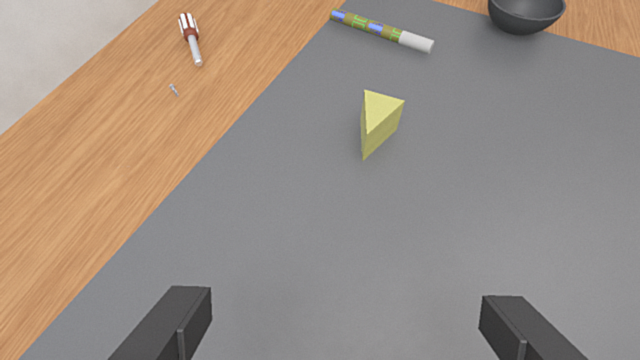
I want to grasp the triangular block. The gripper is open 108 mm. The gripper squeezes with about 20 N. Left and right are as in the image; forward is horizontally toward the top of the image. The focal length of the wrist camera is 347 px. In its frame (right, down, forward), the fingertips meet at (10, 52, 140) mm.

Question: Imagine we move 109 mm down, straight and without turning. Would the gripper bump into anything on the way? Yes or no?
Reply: No

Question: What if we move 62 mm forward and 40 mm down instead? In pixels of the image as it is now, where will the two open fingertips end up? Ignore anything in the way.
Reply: (246, 213) and (427, 218)

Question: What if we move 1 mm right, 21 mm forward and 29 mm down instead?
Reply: (236, 275) and (449, 281)

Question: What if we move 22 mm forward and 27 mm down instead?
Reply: (233, 271) and (447, 277)

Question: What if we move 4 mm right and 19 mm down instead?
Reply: (232, 314) and (472, 321)

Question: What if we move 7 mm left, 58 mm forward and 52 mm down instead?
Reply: (238, 229) and (412, 234)

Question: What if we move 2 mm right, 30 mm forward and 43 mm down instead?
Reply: (244, 267) and (439, 273)

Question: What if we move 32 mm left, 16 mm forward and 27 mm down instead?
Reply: (167, 283) and (385, 290)

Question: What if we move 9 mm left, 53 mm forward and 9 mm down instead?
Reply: (217, 201) and (428, 207)
